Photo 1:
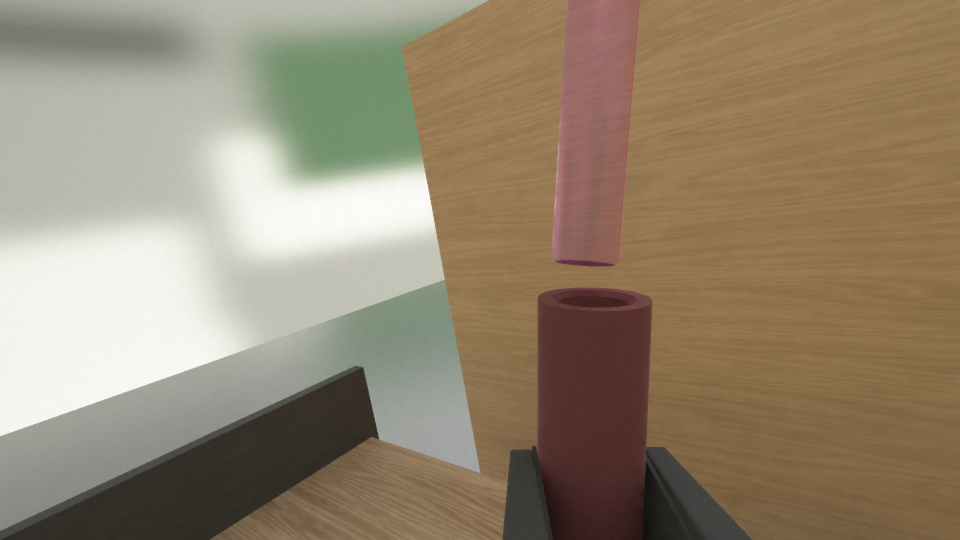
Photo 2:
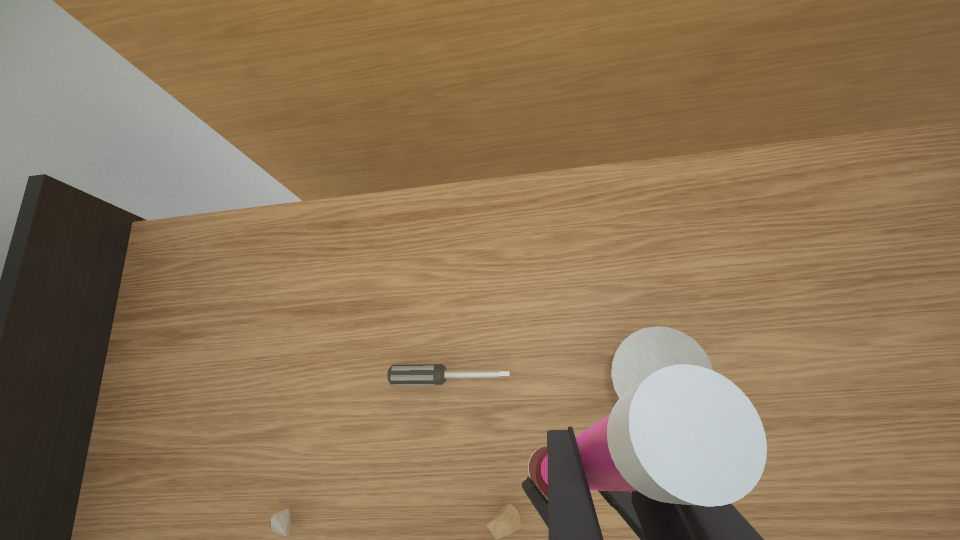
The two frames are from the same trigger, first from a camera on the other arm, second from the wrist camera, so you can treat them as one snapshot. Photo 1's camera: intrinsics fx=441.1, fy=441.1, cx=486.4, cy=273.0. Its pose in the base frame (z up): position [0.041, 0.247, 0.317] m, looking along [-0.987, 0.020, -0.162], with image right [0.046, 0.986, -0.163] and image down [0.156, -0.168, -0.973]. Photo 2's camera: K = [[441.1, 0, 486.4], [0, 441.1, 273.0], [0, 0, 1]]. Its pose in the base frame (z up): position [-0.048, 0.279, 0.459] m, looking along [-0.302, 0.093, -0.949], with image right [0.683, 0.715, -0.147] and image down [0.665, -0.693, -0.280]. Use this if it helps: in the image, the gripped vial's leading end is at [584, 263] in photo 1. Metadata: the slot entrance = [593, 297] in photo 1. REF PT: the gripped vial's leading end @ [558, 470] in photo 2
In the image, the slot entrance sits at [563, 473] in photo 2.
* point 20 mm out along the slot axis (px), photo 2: [572, 476]
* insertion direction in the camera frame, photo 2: [0.04, 0.38, 0.92]
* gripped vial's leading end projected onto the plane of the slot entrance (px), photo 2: [556, 469]
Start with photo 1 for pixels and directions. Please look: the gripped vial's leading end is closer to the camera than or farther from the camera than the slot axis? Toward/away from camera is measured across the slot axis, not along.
farther
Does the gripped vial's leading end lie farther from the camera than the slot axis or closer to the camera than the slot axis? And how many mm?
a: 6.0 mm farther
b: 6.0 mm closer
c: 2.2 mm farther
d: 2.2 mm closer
c
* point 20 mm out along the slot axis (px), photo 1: [595, 175]
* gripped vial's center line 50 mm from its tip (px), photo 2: [587, 461]
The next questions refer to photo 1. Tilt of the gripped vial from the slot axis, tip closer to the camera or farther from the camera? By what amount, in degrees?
closer, 3°
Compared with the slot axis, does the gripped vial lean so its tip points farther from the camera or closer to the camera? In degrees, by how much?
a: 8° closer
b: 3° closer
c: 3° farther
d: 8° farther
b
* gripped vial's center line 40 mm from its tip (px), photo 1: [602, 14]
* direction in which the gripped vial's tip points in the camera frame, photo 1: [-0.04, 0.99, 0.12]
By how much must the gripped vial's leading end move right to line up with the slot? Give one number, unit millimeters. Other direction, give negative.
1.6
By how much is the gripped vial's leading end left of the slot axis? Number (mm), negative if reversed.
1.6
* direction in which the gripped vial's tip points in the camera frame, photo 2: [0.02, 0.44, 0.90]
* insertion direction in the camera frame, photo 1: [0.02, 0.99, 0.16]
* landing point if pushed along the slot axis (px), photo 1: [583, 294]
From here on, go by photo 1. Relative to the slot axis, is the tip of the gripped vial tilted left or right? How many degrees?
left, 3°
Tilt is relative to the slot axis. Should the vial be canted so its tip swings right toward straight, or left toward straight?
Right
